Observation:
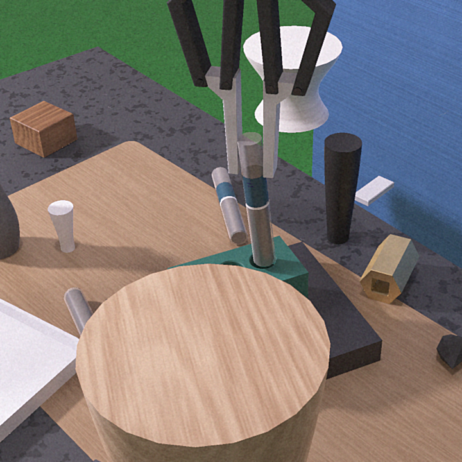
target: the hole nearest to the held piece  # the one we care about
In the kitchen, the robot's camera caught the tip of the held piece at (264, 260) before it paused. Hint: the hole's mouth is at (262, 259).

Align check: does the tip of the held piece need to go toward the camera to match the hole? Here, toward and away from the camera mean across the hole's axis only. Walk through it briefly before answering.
Leading end at (264, 260), hole at (262, 259)
Gap along the axis ≈ 3.2 mm
Pushed straight in, it lands at (264, 264)
Its miss has a component of 4.2 px toward the camera
Scale that way ≈ 0.97 px/mm
Offset = 4.2 / 0.97 = 4.3 mm
Final answer: No
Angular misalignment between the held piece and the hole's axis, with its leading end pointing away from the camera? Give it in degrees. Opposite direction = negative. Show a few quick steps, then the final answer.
If it were straight, the held piece would be seen about 51° from end-on
It's seen about 50° from end-on
Its rear end leans 51 - 50 = 1° toward the camera, so its leading end points away from the camera
Final answer: +1
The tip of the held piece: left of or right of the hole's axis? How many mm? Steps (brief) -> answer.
Leading end at (264, 260), hole at (262, 259)
Gap along the axis ≈ 3.2 mm
Pushed straight in, it lands at (264, 264)
Its miss has a component of 2.1 px right
Scale that way ≈ 1.53 px/mm
Offset = 2.1 / 1.53 = 1.4 mm
Final answer: Right, 1.4 mm
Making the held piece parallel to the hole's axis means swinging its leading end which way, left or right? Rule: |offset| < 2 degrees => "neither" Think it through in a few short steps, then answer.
Leading end at (264, 260)
50 mm back along its center line: (256, 198)
If it were straight, that would be at (264, 197)
The difference has a component of 7.3 px left
At about 1.63 px/mm, that's 7.3 / 1.63 = 4.5 mm
Its rear end leans asin(4.5 / 50) = 5° that way, so its leading end points right
Final answer: Left
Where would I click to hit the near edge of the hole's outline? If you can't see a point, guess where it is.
(262, 268)
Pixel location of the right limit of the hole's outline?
(275, 259)
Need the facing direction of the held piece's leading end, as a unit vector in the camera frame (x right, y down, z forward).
[0.12, 0.78, 0.61]
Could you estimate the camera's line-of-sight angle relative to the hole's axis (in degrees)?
51 degrees
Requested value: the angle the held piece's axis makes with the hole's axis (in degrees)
5 degrees
